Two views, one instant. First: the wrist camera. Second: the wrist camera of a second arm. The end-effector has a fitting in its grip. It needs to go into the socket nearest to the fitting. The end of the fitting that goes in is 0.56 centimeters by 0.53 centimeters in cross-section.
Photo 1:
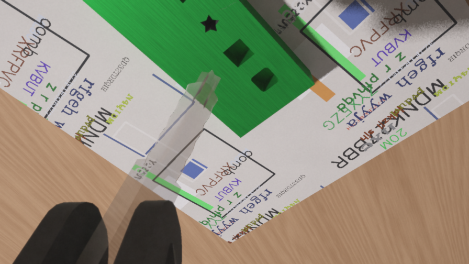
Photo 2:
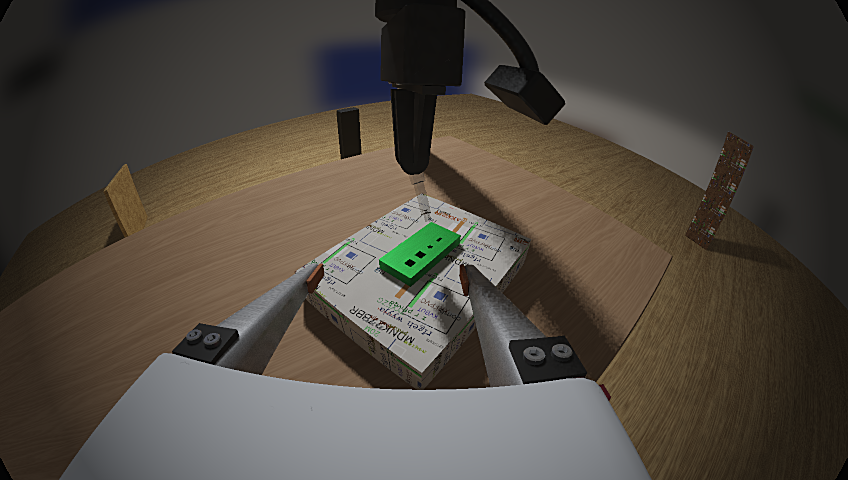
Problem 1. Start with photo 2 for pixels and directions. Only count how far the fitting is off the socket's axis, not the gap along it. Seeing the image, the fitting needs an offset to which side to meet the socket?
The right
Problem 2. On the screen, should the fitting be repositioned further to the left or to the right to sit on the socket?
It should be repositioned further to the right.
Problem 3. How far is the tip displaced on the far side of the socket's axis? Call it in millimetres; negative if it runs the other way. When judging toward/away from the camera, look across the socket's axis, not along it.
-1.3
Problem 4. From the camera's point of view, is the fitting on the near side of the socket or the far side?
The near side.
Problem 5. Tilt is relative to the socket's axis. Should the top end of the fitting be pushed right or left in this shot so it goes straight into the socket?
Right.
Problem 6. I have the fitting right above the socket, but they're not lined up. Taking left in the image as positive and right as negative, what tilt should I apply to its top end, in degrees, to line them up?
-16°
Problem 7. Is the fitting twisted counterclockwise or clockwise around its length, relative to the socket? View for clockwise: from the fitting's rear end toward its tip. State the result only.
clockwise
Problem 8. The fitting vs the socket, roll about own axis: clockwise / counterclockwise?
clockwise
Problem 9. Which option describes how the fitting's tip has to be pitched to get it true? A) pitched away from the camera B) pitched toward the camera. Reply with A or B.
A
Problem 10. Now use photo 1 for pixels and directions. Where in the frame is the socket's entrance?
[210, 24]
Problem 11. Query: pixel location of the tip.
[211, 76]
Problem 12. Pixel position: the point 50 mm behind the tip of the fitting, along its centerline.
[127, 235]
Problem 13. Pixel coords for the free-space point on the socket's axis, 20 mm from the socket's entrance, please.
[209, 51]
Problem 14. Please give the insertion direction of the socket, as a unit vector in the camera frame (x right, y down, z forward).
[-0.03, -0.60, 0.80]
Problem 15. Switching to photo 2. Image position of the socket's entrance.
[430, 246]
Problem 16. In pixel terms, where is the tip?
[428, 221]
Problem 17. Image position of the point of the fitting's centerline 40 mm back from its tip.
[416, 175]
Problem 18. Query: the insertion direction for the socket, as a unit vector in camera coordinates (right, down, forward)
[-0.03, 0.79, 0.61]
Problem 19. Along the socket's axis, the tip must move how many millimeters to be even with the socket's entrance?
29.3 mm
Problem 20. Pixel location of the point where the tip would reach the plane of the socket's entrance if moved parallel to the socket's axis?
[426, 247]
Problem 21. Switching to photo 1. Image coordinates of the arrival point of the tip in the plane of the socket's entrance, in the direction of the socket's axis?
[212, 33]
